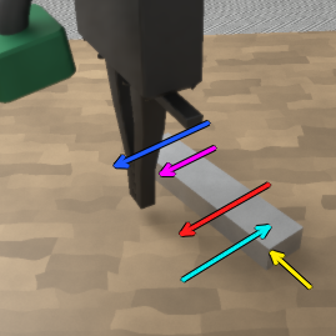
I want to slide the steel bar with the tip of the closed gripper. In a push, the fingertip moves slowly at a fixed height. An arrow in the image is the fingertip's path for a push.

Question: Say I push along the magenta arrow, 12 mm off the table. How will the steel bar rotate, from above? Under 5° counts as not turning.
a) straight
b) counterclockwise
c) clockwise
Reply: b
